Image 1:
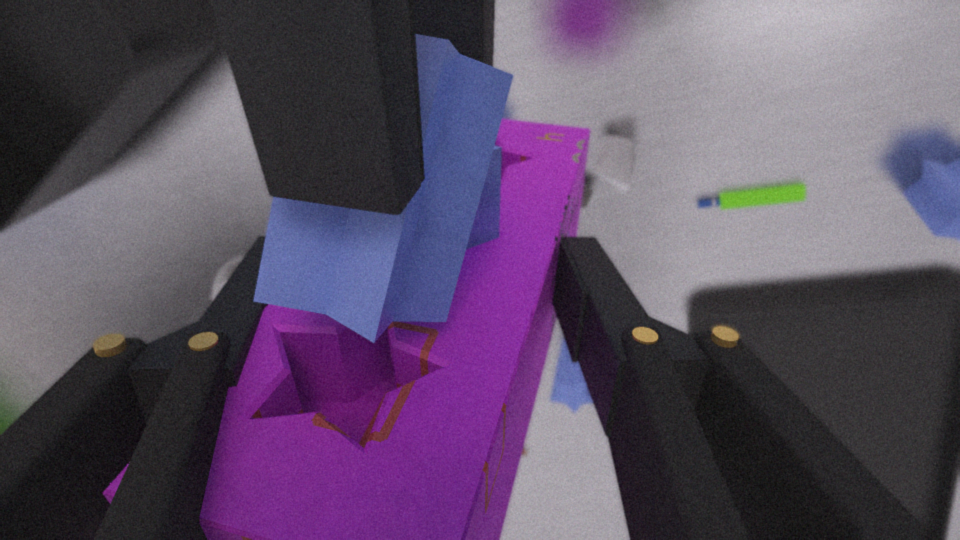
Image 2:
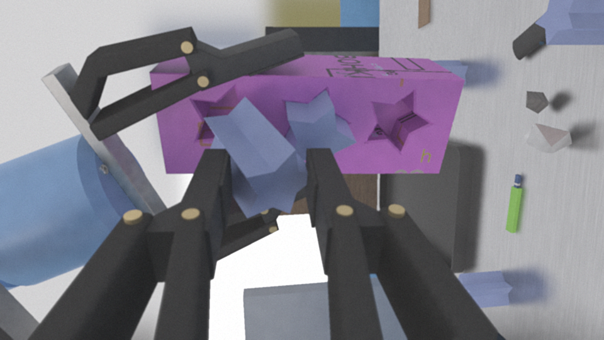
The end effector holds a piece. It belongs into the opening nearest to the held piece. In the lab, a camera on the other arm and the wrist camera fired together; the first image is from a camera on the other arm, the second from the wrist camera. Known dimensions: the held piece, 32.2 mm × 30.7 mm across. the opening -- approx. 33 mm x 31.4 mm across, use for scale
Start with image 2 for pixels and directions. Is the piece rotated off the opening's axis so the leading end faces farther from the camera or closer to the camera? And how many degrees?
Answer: closer, 2°
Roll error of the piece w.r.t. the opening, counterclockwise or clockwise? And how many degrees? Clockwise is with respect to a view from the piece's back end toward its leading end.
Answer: counterclockwise, 1°
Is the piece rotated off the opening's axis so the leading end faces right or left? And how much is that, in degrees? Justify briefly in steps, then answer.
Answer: Leading end at [234, 130]
30 mm back along its center line: [264, 168]
If it were straight, that would be at [228, 162]
The difference has a component of 36.7 px right
At about 2.58 px/mm, that's 36.7 / 2.58 = 14.2 mm
Its back end leans asin(14.2 / 30) = 28° that way, so its leading end points left
Final answer: left, 28°
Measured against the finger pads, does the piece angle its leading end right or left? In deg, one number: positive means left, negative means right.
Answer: 27
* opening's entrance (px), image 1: [344, 365]
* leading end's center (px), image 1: [351, 300]
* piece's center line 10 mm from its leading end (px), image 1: [363, 246]
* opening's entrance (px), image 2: [224, 121]
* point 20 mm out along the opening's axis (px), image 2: [220, 139]
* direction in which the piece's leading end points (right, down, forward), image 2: [-0.52, -0.57, 0.64]
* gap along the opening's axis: 10.5 mm
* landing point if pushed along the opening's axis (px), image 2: [236, 121]
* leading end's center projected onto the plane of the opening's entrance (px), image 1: [358, 344]
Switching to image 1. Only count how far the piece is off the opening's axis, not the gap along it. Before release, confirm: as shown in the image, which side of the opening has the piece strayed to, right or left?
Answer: Right
